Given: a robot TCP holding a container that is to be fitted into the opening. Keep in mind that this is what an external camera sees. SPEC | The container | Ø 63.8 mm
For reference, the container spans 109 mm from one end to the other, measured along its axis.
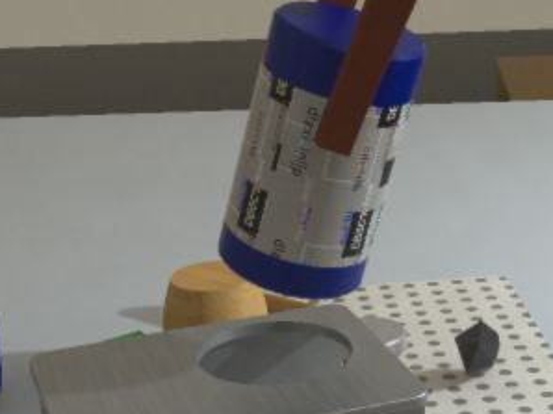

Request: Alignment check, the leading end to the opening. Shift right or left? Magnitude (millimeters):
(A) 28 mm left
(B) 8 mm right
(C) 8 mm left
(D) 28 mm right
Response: C

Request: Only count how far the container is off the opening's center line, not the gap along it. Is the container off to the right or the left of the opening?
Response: It's off to the right.

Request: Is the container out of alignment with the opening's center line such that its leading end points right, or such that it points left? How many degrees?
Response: 16° left

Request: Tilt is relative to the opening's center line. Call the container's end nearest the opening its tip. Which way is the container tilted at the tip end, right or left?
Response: Left

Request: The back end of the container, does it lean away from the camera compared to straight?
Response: No

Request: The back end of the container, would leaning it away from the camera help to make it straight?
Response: Yes

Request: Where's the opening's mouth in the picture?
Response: [274, 351]

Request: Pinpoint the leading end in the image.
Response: [289, 265]

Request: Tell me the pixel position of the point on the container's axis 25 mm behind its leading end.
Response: [302, 213]

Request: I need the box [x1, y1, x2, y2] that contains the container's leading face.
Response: [221, 233, 356, 299]

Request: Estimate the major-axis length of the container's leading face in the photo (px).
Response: 139

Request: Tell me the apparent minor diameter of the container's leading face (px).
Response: 58

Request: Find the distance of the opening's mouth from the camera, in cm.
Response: 62.7 cm

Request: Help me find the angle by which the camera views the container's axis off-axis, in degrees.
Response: 65

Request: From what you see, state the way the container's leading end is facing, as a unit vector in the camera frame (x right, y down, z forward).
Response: [-0.24, 0.90, 0.35]

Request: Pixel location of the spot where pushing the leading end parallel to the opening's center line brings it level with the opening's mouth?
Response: [293, 346]

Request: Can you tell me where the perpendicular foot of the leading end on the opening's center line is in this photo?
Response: [269, 270]
